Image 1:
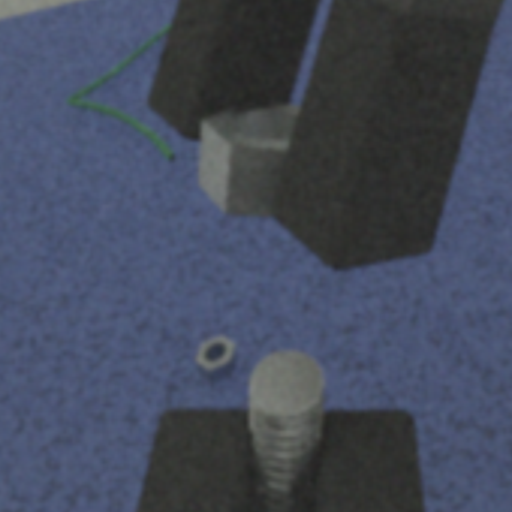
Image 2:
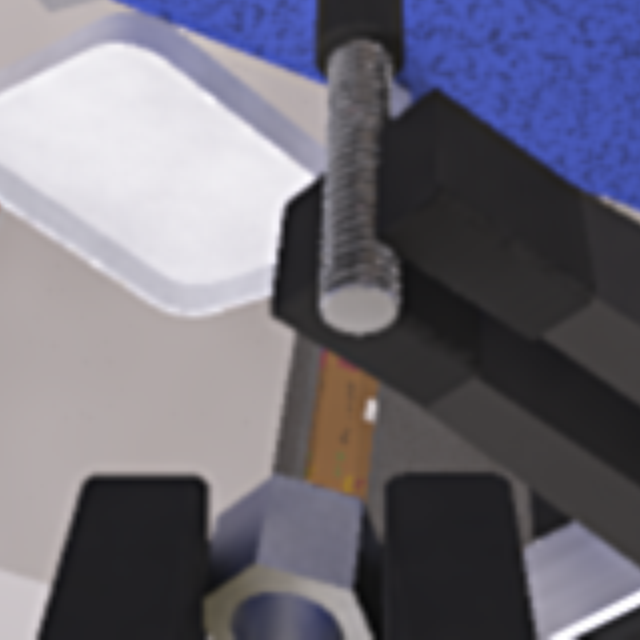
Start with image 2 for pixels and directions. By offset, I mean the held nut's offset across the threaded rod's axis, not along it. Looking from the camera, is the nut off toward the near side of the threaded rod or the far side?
Near side
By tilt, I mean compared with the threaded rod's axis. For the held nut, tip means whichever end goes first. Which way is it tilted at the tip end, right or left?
right
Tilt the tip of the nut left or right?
Left
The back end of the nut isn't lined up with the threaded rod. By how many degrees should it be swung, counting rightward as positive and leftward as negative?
+8°
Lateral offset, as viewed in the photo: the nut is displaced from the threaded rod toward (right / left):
Left
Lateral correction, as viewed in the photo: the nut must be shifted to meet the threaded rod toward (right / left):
Right
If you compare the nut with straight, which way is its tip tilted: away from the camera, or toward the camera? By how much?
Away from the camera, 11 degrees
